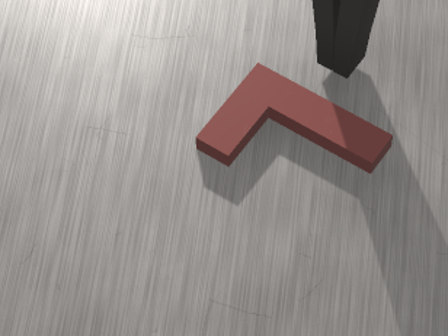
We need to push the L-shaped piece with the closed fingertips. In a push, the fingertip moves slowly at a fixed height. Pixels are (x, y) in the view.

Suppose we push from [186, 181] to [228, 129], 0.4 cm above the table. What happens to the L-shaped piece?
It slides, and turns clockwise by about 10° (seen from above).
